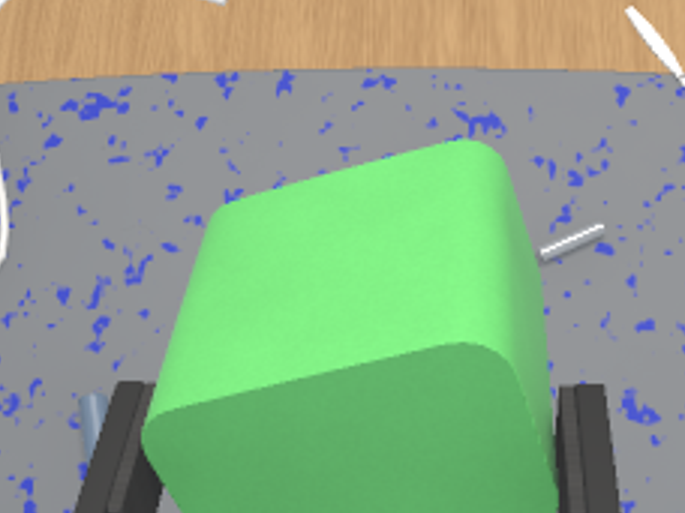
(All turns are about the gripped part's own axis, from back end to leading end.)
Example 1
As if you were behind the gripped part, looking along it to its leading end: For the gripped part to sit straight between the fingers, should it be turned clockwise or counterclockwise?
Clockwise

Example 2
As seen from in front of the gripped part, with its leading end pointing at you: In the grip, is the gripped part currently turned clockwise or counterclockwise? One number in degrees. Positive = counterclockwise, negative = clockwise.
-17

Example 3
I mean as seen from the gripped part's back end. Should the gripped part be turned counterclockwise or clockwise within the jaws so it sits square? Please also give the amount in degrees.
Clockwise, 17°
